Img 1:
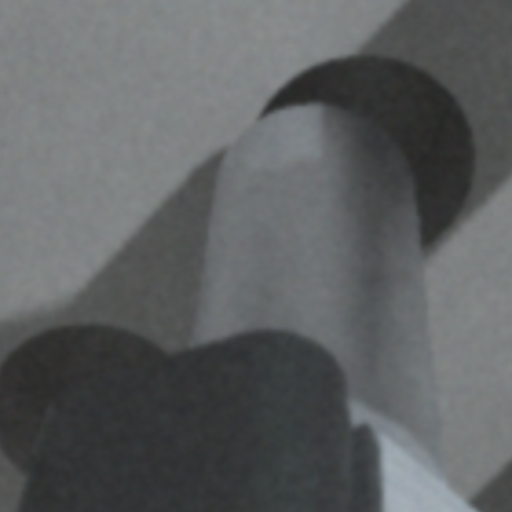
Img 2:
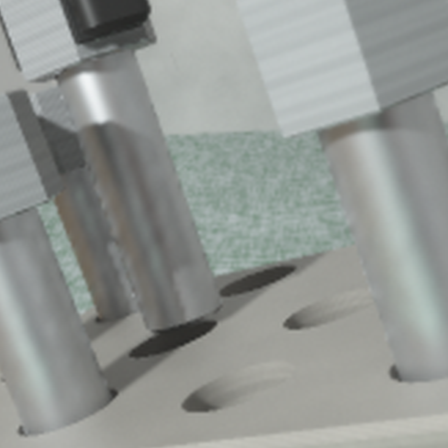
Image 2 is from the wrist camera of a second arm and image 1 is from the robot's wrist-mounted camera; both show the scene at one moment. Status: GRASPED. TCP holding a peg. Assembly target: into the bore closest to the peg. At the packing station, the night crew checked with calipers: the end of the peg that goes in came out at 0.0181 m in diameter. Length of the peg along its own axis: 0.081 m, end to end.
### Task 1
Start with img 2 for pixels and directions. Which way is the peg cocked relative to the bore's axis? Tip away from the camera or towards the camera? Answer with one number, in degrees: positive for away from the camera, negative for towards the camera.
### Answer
-2

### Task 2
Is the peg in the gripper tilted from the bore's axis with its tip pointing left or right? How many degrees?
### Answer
Left, 1°

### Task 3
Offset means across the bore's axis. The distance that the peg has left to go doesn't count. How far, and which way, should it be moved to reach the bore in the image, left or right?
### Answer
4.1 mm left

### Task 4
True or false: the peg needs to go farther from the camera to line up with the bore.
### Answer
False
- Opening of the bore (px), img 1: (361, 164)
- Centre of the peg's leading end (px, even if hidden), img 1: (315, 190)
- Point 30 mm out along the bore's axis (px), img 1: (376, 321)
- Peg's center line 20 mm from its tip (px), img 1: (313, 299)
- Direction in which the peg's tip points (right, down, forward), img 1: [0.00, -0.51, 0.86]
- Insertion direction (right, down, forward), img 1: [-0.02, -0.49, 0.87]
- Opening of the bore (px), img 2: (173, 338)
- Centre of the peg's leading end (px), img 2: (186, 321)
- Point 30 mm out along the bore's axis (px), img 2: (125, 212)
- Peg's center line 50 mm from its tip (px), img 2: (110, 108)
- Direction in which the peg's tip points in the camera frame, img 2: [0.32, 0.93, 0.16]
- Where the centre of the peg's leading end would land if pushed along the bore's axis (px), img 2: (189, 330)
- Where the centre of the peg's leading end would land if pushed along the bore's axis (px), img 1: (314, 181)
